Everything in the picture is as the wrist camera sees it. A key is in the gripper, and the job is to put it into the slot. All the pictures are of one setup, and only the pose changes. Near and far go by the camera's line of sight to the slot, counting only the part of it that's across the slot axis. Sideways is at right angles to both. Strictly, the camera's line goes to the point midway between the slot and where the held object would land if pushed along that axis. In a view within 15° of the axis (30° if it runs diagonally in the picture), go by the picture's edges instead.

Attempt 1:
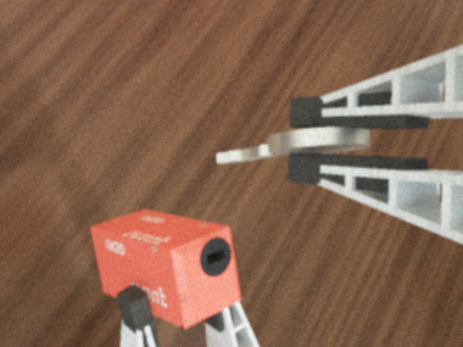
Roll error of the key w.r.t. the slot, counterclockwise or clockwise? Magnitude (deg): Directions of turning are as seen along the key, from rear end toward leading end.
Clockwise, 14 degrees
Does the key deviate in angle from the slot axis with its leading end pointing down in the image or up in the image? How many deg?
Down, 7 degrees
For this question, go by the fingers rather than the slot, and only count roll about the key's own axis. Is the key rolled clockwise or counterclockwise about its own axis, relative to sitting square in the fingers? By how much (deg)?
0 degrees
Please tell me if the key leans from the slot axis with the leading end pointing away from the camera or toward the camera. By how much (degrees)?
Away, 3 degrees

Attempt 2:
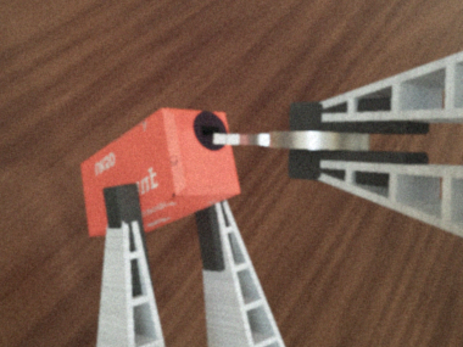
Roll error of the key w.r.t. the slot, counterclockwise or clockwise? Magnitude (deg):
0 degrees
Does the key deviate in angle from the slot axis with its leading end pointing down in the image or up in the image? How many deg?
Up, 17 degrees
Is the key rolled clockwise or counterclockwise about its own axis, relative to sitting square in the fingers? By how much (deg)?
0 degrees
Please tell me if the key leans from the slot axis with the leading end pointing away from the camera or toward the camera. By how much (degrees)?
Away, 9 degrees

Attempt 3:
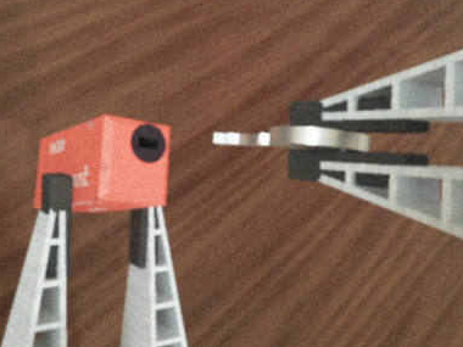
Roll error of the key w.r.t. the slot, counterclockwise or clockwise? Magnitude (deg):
Counterclockwise, 2 degrees
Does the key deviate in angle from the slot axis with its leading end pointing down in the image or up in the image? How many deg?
Up, 9 degrees
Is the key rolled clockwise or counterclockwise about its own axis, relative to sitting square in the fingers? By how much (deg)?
Clockwise, 5 degrees

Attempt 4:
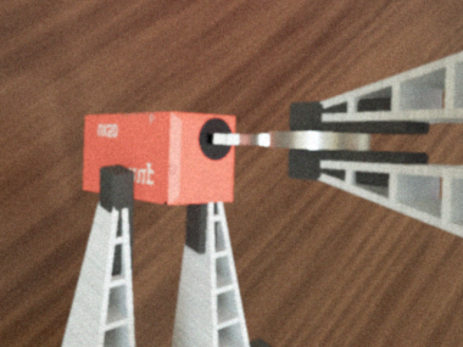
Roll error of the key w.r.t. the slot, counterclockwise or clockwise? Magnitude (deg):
0 degrees
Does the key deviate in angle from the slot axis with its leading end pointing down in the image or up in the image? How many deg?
0 degrees
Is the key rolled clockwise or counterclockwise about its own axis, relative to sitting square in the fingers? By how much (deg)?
0 degrees
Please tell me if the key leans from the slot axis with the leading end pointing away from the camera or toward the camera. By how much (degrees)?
0 degrees

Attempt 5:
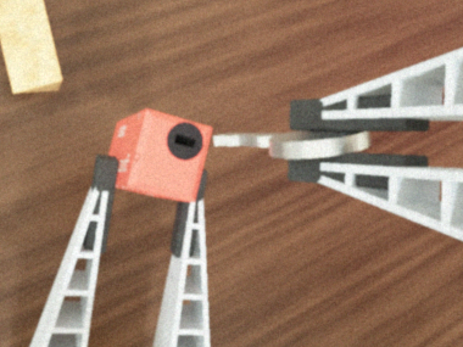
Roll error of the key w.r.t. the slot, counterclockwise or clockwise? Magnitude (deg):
Counterclockwise, 25 degrees
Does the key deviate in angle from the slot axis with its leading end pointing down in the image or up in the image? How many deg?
Up, 6 degrees
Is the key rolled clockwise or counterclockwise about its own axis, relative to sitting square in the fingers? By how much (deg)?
Counterclockwise, 11 degrees
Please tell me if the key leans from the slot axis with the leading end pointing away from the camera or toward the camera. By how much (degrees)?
Toward, 17 degrees

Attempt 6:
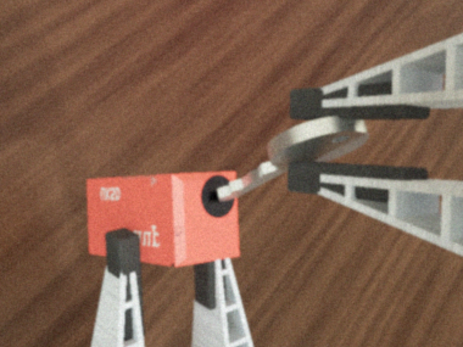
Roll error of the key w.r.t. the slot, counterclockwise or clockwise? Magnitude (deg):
Clockwise, 1 degree
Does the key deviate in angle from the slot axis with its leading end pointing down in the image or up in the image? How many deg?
Down, 18 degrees
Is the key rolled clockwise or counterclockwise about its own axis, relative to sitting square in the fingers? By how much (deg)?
0 degrees

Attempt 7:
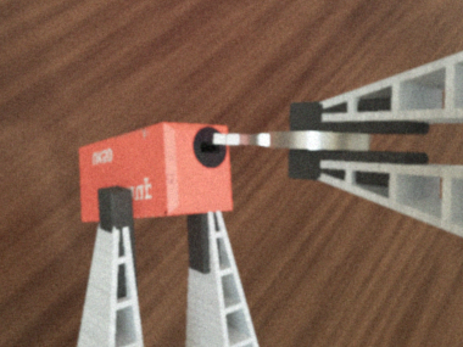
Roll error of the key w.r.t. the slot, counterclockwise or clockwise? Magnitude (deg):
0 degrees
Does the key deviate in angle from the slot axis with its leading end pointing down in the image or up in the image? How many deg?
Up, 9 degrees
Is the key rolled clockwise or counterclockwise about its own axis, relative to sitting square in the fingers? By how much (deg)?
0 degrees
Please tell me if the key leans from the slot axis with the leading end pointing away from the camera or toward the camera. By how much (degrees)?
Away, 2 degrees

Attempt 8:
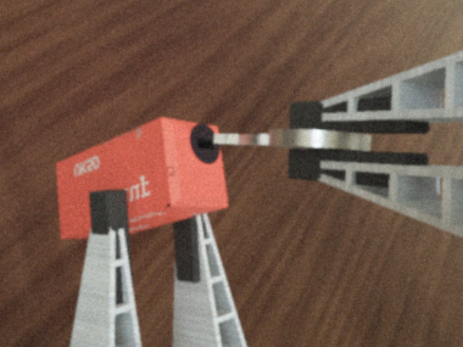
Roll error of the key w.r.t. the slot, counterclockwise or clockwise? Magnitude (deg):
0 degrees
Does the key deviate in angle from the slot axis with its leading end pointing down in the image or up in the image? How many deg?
Up, 13 degrees
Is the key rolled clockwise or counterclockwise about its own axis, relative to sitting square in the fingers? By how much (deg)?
Clockwise, 3 degrees
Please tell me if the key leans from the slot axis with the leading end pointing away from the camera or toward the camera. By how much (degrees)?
Away, 14 degrees
